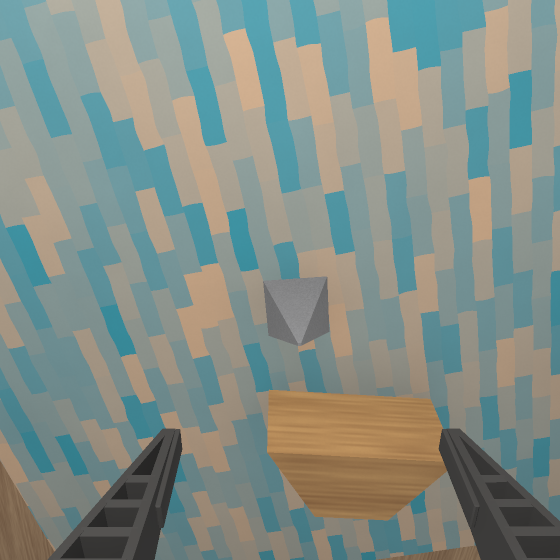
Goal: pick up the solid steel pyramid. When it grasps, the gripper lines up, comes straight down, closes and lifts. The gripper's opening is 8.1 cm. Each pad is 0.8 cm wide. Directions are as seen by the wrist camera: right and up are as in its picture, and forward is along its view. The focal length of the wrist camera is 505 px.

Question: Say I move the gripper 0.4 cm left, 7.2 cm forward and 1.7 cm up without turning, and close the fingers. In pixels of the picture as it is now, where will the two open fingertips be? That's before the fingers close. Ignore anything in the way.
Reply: (204, 352) and (382, 352)

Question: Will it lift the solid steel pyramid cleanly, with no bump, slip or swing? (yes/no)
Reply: no

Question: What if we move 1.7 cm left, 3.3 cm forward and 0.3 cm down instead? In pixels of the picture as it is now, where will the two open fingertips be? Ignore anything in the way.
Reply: (153, 420) and (368, 420)

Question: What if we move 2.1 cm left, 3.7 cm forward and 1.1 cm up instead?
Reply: (146, 379) and (355, 379)

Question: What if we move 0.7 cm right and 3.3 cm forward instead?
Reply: (216, 411) and (430, 411)
